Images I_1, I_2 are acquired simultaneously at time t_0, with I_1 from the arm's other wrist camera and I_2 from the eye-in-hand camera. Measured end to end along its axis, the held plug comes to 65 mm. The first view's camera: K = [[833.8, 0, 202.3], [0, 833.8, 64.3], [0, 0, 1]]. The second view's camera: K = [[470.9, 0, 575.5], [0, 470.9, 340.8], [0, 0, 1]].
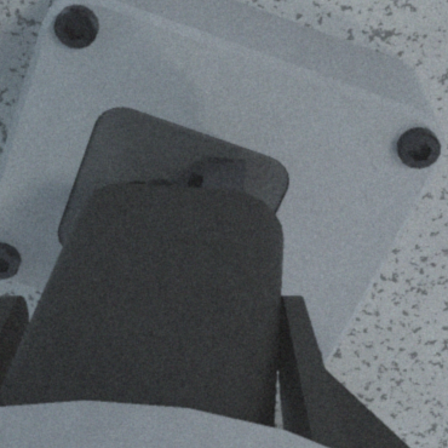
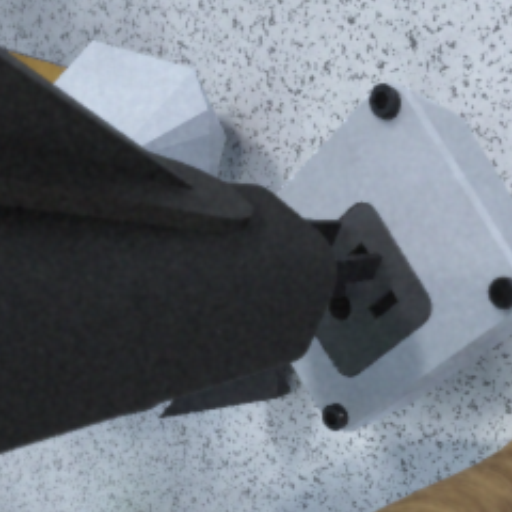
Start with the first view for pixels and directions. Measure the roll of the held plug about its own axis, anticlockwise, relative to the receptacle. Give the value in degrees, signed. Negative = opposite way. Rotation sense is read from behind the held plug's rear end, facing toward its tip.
+20

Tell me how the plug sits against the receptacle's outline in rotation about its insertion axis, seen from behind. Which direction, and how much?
Counterclockwise, 20 degrees

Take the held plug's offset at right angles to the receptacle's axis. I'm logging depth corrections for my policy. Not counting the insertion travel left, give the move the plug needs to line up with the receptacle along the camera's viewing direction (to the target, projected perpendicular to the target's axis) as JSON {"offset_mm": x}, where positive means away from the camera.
{"offset_mm": 4.6}

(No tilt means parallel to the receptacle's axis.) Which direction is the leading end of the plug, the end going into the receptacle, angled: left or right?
right

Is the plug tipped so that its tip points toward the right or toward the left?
Its tip points toward the right.

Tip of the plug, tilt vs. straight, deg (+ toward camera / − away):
2°

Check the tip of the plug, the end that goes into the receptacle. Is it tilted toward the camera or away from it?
Toward the camera

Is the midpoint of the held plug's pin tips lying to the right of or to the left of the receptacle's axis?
Right
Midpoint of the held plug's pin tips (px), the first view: (196, 191)
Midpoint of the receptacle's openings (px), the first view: (170, 209)
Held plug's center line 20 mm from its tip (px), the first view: (179, 267)
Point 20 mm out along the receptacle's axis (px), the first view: (158, 284)
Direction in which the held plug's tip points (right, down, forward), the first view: [0.12, -0.42, 0.90]
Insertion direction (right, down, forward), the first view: [0.06, -0.40, 0.92]
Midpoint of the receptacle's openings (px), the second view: (354, 293)
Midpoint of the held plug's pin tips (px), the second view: (348, 267)
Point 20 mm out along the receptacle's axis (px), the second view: (278, 301)
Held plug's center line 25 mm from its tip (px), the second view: (243, 279)
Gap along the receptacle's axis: 0.7 mm
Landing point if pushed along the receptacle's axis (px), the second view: (350, 267)
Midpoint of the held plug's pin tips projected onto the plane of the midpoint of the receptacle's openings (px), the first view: (196, 189)
